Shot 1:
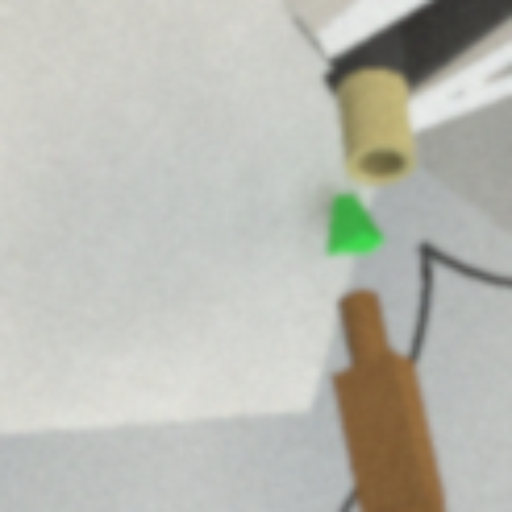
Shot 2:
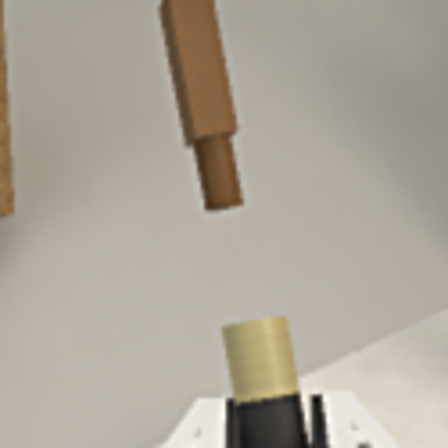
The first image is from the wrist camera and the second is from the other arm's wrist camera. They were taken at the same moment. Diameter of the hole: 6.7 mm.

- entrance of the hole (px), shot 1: (380, 165)
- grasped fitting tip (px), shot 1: (358, 299)
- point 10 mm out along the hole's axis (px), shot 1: (387, 231)
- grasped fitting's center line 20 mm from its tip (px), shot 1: (387, 433)
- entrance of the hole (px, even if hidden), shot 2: (254, 322)
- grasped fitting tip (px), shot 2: (224, 208)
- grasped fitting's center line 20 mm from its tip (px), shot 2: (198, 73)
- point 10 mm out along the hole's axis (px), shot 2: (242, 255)
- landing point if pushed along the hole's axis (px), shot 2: (245, 325)
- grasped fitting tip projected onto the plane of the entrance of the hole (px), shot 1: (345, 180)

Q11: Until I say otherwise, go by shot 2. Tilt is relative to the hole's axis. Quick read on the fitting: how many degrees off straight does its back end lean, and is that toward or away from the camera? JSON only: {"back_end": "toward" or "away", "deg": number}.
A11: {"back_end": "toward", "deg": 5.6}

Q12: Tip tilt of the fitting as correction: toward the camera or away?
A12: As correction, the tip should be tilted 5.6° toward the camera.

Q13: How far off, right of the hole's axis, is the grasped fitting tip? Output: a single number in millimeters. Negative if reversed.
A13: -1

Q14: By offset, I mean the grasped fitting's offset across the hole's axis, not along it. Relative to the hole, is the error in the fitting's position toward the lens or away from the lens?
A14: Away from the lens
